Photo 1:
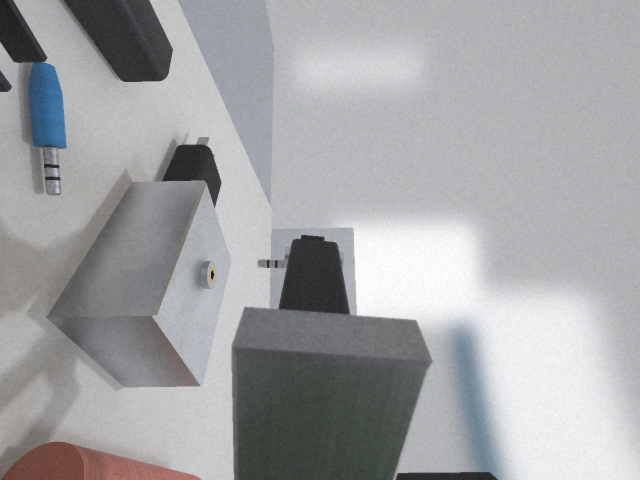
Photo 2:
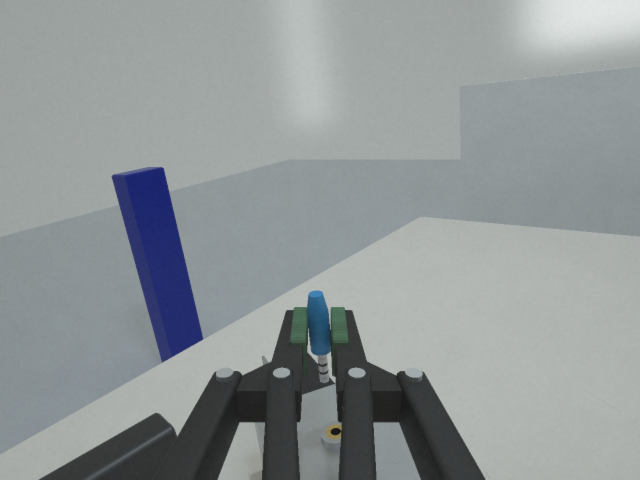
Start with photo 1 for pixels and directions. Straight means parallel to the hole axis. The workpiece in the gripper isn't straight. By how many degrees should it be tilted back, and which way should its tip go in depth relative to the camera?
2°, tip toward the camera
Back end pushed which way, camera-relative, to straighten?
Away from the camera.
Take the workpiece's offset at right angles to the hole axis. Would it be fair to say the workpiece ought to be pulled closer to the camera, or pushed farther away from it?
pulled
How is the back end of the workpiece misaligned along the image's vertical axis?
Tilted down
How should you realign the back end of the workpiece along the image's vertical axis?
Tilt it up
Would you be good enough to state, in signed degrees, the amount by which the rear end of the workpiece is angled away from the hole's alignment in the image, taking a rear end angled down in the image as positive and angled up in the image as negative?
+3°
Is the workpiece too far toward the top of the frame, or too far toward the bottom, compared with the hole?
Too far toward the top
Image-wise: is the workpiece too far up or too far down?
Too far up
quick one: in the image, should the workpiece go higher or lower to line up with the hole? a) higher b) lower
b
